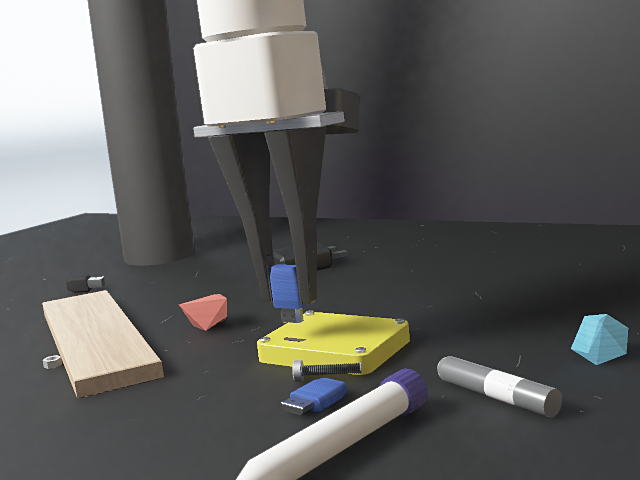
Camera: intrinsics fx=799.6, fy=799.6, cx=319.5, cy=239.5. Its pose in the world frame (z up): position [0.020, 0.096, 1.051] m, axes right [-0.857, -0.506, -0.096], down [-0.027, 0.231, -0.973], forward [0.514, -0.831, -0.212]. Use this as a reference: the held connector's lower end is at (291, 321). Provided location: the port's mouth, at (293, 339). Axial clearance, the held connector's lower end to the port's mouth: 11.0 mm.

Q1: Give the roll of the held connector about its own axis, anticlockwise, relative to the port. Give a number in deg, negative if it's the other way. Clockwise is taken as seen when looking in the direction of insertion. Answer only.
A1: -2

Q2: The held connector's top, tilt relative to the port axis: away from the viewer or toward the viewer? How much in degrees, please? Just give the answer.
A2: Away, 1°

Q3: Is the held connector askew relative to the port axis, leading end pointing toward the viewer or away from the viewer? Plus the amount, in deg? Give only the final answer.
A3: Toward, 1°

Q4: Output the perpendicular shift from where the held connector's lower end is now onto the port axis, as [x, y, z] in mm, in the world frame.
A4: [-0.1, -0.1, 0.0]

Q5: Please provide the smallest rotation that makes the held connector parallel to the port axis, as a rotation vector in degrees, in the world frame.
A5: [0, -2, 0]

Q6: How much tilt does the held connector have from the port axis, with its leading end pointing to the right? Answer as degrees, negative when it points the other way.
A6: 1

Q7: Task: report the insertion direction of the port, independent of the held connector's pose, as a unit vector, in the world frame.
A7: [0.00, 0.00, -1.00]
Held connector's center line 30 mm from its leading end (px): (285, 271)
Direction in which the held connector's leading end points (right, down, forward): [0.12, 0.97, 0.19]
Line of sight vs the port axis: 71°
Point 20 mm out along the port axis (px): (290, 306)
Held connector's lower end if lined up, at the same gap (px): (292, 321)
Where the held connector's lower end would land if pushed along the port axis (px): (293, 339)
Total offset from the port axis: 0 mm
